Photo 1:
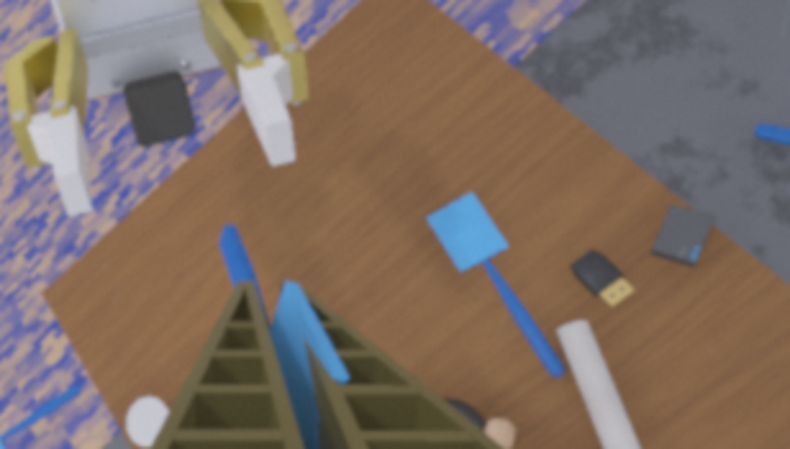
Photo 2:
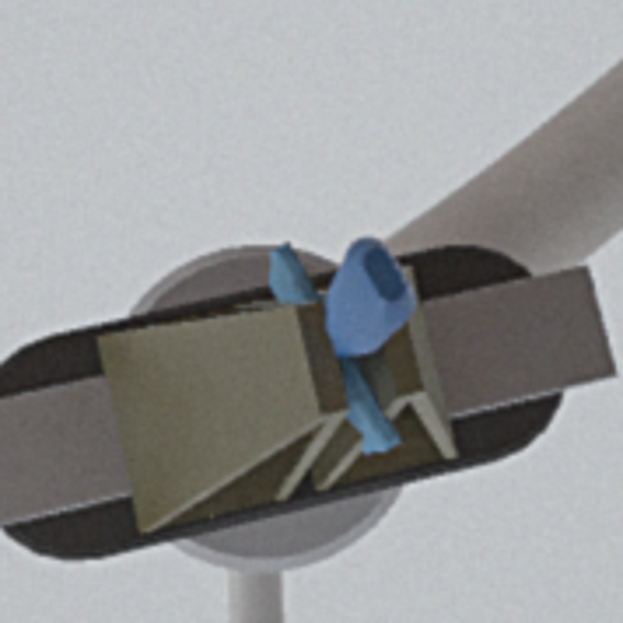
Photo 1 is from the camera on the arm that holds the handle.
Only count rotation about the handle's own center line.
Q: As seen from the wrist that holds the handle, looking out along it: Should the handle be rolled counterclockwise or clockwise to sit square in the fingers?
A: Counterclockwise

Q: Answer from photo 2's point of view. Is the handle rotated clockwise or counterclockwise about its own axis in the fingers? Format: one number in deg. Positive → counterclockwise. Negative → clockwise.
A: 15.9

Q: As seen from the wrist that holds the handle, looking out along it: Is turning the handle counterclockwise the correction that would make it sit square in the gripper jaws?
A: Yes

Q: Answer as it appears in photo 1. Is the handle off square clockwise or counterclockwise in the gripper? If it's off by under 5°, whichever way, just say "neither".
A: Clockwise

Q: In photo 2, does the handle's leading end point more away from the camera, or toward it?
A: Toward
